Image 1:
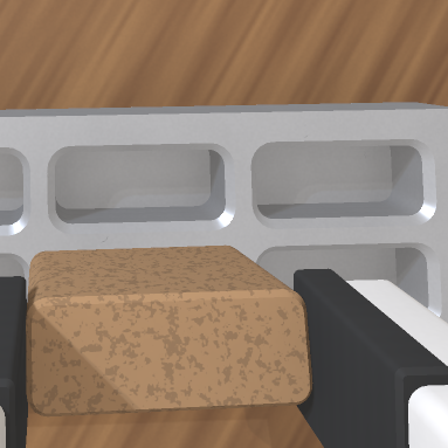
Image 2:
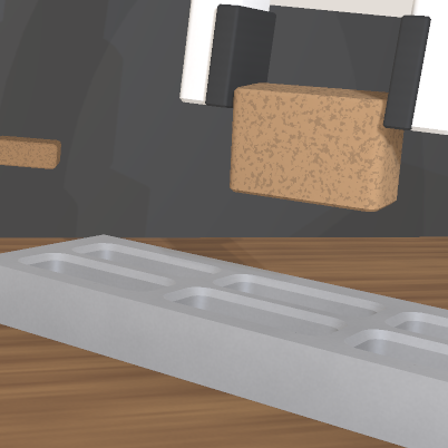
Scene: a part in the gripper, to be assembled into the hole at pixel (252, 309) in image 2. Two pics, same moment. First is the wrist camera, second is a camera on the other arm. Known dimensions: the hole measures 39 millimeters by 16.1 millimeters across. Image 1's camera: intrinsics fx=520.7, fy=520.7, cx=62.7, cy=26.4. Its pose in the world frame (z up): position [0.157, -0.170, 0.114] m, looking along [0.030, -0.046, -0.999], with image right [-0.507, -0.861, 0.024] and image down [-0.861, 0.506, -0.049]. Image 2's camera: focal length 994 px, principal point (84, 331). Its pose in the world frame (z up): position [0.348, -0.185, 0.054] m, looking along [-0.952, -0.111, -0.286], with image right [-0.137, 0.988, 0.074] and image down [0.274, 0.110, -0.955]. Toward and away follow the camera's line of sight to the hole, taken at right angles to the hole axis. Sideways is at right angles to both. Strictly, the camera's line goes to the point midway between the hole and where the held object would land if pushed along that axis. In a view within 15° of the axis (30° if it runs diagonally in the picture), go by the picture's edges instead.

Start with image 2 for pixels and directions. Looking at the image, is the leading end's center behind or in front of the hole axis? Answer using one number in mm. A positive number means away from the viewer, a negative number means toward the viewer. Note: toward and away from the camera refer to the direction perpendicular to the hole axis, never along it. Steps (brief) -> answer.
Image 2: leading end at (310, 196), hole at (252, 309)
Image 1: leading end at (137, 289), hole at (141, 188)
Let g be the gap along the axis, d the offset away from image 2's camera, and s the offset to the right in image 2
s ≈ 9.6 mm
In image 2 it looks 27.5 mm out along the axis: 0.97 g + 0.25 d - 0.01 s = 27.5
In image 1 it looks 13.2 mm out along the axis: 0.3 g + 0.95 d - 0.13 s = 13.2
Solving: g = 26.7 mm, d = 6.8 mm
So: 6.8

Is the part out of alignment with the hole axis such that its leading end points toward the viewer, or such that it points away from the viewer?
Away

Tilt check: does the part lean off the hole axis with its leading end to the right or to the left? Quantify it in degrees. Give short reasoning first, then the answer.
Leading end at (310, 196)
20 mm back along its center line: (317, 108)
If it were straight, that would be at (322, 107)
The difference has a component of 5.8 px to the left
At about 4.55 px/mm, that's 5.8 / 4.55 = 1.3 mm
Its tail end leans asin(1.3 / 20) = 4° that way, so its leading end points to the right
So: Right, 4°
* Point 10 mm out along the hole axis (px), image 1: (150, 200)
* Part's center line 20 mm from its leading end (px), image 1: (164, 340)
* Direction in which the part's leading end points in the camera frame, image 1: [-0.04, 0.15, 0.99]
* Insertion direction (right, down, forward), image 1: [-0.02, 0.05, 1.00]
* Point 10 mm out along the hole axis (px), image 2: (258, 267)
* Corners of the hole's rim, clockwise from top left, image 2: (164, 297), (199, 287), (345, 322), (315, 335)
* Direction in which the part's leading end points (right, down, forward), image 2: [0.01, 0.93, 0.35]
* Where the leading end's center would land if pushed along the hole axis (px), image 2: (294, 307)
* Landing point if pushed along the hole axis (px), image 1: (117, 235)
